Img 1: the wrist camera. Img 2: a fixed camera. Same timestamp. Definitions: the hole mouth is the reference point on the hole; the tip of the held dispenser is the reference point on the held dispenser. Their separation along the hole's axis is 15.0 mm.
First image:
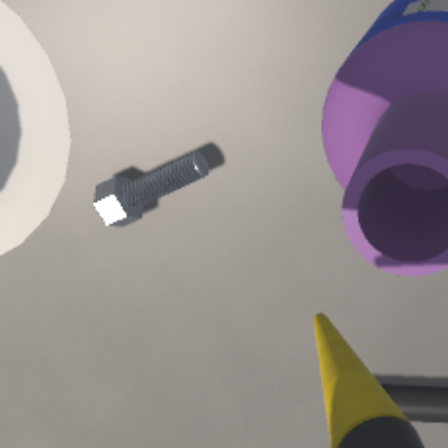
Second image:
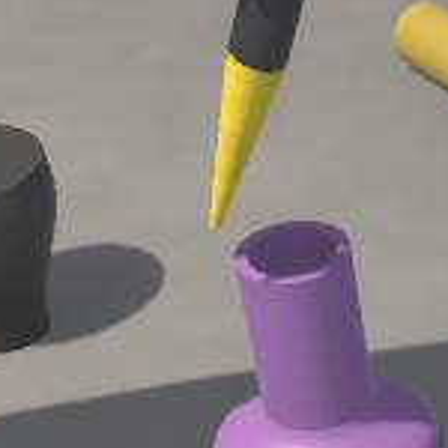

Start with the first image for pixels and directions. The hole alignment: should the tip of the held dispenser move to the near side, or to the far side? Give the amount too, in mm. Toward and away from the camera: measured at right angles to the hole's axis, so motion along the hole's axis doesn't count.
15.1 mm to the near side
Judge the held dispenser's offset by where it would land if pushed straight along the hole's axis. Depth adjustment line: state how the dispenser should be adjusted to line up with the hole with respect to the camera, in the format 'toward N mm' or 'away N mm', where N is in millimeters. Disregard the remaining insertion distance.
toward 15.1 mm
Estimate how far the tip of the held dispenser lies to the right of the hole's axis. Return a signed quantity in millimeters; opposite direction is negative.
-8.5
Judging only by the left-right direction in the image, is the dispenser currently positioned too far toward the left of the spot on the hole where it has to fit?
Yes
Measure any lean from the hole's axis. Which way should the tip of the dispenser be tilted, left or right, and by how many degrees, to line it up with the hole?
Right, 21 degrees
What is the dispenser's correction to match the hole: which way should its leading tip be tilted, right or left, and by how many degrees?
Right, 21 degrees
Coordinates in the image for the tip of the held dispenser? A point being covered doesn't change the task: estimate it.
(320, 319)
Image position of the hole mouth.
(410, 213)
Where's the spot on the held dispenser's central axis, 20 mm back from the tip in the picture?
(348, 386)
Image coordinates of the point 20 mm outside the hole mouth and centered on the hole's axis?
(397, 265)
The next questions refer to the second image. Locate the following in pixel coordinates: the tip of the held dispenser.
(215, 225)
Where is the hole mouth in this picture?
(292, 251)
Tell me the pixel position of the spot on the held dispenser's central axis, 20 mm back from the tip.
(238, 132)
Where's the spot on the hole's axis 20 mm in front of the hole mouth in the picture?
(276, 162)
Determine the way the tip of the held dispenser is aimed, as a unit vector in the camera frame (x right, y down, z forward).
[-0.32, 0.79, 0.53]
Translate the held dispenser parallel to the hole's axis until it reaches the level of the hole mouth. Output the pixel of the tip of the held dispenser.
(229, 292)
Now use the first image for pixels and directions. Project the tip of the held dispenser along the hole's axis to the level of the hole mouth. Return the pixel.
(336, 276)
